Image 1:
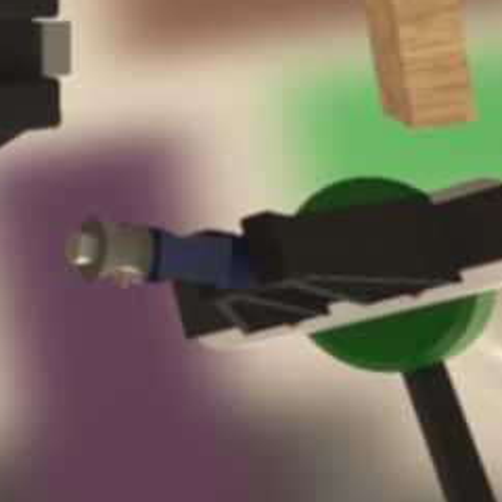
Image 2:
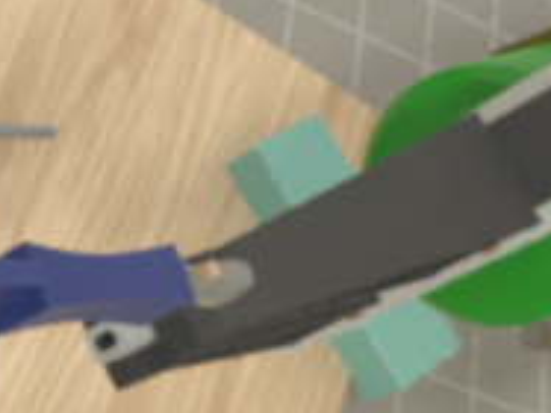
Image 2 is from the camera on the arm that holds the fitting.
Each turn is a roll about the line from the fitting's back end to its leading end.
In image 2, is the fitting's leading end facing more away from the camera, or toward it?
away

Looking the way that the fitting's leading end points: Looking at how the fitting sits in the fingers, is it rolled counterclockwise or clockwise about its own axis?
counterclockwise

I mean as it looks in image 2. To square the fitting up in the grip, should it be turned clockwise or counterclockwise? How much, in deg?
clockwise, 21.7 degrees

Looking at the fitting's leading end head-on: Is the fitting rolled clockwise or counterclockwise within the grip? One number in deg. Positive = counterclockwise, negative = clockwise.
-21.7

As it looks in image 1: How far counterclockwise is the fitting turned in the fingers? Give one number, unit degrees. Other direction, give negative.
-21.7
